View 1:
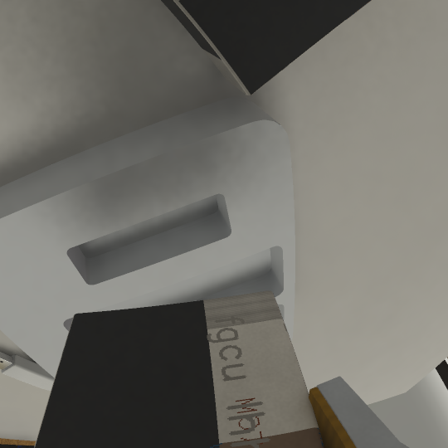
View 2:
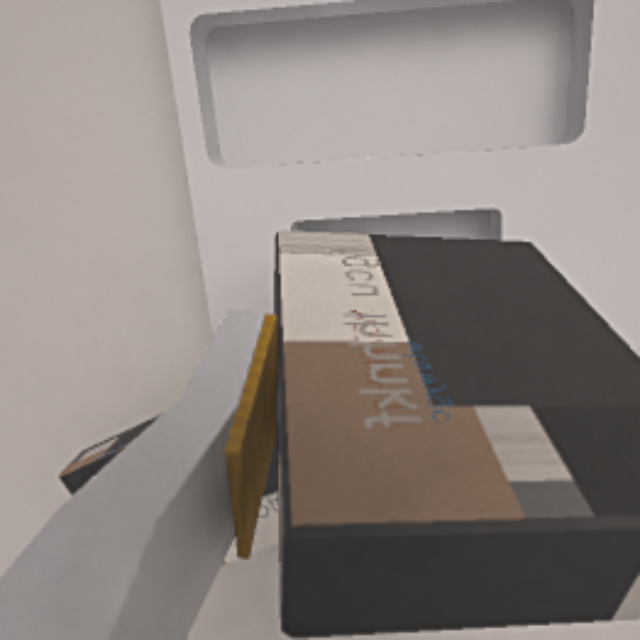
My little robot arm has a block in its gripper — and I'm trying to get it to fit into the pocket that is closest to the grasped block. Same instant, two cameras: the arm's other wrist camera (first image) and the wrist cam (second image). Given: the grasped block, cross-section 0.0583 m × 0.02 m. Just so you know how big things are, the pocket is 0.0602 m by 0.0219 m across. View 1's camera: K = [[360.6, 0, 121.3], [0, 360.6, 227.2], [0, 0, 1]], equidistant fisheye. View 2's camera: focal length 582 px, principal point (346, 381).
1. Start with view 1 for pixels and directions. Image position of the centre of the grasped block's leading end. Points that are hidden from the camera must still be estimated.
(175, 327)

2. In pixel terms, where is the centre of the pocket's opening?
(151, 242)

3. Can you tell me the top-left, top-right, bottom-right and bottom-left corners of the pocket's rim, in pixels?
(64, 250), (223, 191), (232, 235), (88, 286)

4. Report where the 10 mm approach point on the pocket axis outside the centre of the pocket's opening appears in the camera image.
(157, 261)

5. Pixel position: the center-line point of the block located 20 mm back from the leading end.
(176, 379)

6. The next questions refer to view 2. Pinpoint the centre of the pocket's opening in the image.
(396, 253)

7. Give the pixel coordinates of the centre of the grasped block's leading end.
(402, 276)

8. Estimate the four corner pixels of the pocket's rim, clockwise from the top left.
(289, 221), (502, 207), (500, 285), (296, 296)

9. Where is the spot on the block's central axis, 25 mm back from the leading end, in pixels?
(426, 332)

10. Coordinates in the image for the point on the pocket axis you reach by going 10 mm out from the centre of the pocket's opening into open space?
(397, 259)

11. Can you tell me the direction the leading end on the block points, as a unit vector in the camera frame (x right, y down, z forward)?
[-0.11, -0.58, 0.81]

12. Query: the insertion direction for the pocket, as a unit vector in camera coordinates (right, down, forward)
[0.04, -0.37, 0.93]

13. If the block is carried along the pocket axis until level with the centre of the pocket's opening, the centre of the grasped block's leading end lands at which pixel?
(396, 250)

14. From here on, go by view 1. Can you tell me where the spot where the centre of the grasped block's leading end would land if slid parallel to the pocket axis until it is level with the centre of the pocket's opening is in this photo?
(152, 244)

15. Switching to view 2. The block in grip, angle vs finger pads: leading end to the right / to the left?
Left

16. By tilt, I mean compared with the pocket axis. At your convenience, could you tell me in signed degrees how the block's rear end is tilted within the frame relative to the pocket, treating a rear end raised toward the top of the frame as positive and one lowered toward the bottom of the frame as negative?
-14°

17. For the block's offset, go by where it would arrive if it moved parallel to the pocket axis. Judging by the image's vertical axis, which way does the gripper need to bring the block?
Down

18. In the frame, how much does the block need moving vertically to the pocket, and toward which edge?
0.9 mm, toward the bottom edge

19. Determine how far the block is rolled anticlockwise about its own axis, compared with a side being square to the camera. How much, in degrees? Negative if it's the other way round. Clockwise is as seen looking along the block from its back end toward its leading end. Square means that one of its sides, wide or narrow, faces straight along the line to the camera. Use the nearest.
-29

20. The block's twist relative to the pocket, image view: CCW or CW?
CW

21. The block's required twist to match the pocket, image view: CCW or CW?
CCW
